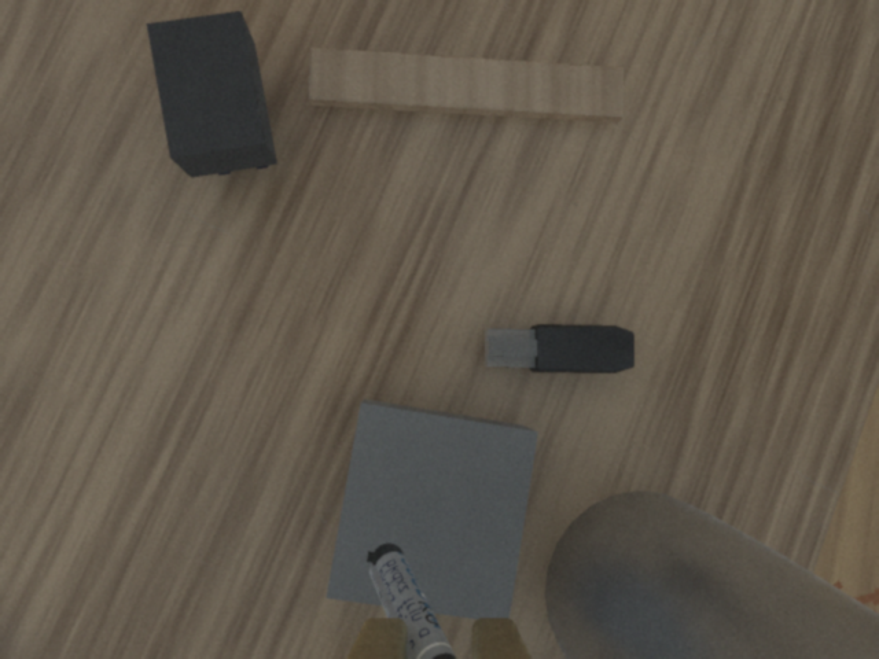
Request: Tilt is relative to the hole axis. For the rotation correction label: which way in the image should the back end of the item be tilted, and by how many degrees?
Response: Left, 17°
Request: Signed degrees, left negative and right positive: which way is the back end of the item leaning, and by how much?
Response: +17°
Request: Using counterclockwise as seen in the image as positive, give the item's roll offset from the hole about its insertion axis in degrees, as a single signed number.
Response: 10
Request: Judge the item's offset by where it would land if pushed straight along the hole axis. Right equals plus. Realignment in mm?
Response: -0.6 mm
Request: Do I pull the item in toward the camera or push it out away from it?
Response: Push it out away from the camera, 4.2 mm.
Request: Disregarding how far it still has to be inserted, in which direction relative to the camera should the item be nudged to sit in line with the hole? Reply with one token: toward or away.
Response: away
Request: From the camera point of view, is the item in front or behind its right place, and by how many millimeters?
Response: In front, 4.2 mm
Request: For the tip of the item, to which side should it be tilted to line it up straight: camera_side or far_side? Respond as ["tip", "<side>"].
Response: ["tip", "far_side"]
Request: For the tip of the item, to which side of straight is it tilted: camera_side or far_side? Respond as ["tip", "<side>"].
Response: ["tip", "camera_side"]
